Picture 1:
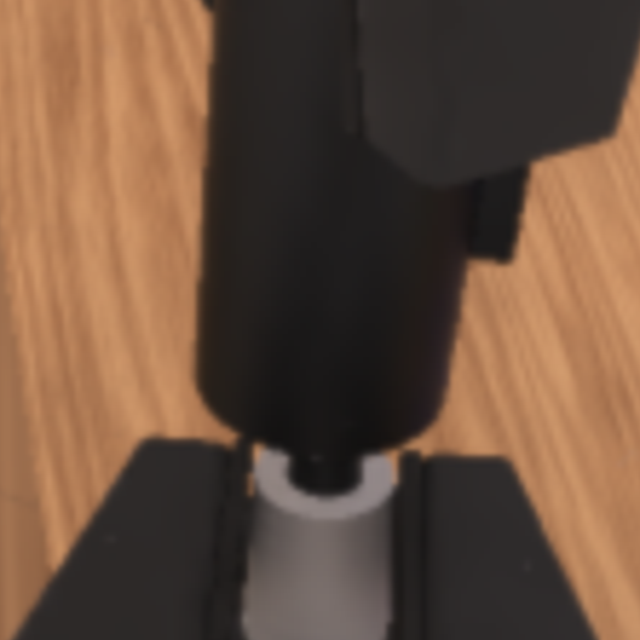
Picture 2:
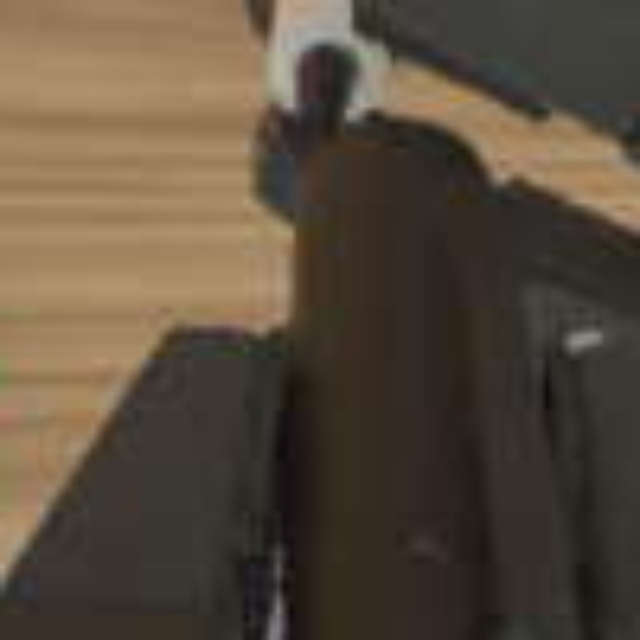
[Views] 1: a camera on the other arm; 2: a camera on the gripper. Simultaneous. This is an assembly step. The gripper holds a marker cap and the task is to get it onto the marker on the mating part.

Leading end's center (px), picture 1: (320, 380)
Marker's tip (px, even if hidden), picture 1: (331, 358)
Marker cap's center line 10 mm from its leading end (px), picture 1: (335, 244)
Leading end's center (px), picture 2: (395, 202)
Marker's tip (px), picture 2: (317, 130)
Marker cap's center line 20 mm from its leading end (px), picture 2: (405, 358)
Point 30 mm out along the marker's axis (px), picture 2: (279, 366)
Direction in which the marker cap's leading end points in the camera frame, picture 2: [-0.06, -0.41, 0.91]
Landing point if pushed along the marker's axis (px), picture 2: (397, 179)
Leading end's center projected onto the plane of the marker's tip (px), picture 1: (317, 424)
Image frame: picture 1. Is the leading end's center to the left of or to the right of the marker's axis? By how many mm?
1 mm left
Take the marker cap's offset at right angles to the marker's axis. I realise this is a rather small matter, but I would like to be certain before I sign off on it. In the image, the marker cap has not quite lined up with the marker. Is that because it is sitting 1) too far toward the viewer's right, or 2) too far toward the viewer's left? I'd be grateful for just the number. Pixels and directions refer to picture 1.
2
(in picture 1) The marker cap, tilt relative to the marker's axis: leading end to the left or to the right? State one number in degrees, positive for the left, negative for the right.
2
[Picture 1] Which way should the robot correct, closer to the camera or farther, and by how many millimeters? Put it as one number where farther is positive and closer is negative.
+8 mm
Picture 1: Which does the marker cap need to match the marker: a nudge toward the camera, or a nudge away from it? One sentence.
It needs a nudge away from the camera.
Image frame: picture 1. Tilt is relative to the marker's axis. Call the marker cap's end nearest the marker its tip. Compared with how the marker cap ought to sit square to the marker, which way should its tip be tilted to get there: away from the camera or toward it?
Toward it
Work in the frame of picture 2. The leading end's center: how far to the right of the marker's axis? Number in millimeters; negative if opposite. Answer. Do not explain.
7
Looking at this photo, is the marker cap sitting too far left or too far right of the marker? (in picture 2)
It's sitting too far right.
